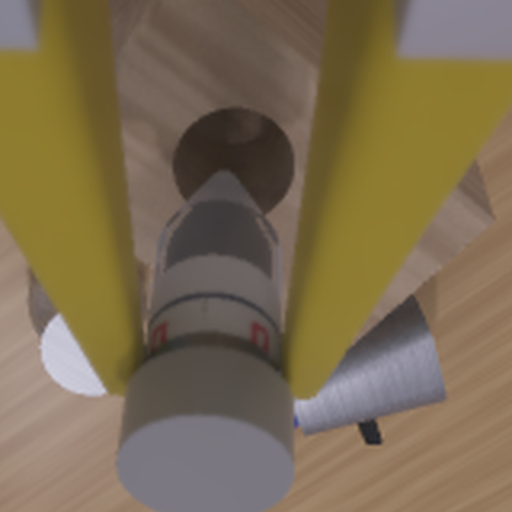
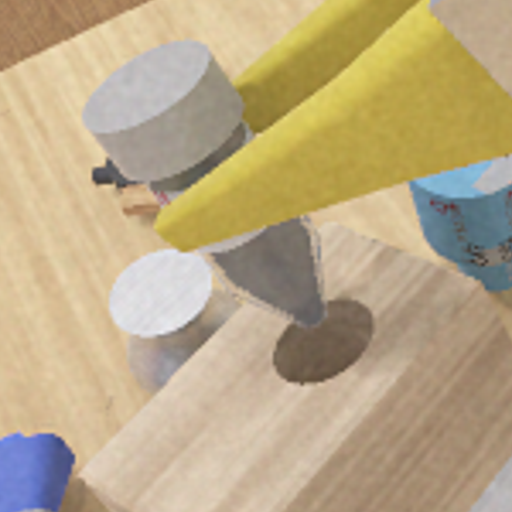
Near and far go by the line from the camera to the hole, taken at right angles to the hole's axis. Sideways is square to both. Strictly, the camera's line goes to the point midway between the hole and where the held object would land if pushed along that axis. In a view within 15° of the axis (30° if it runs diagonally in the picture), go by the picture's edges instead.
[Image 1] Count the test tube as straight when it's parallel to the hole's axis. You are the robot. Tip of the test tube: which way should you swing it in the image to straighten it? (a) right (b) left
b
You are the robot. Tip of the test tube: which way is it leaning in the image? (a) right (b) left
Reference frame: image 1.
a
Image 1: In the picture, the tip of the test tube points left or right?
right
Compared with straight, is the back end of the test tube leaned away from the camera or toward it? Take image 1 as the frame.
Away from the camera
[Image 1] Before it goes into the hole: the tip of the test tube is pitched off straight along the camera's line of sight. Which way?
Toward the lens
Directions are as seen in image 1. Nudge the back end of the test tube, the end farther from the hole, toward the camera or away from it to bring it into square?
Toward the camera
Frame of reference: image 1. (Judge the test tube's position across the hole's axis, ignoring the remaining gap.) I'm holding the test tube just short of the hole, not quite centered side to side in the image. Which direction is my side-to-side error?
Leftward.
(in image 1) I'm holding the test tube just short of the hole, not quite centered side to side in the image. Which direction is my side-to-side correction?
Rightward.
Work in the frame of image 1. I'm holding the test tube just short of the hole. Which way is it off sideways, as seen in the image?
Left.
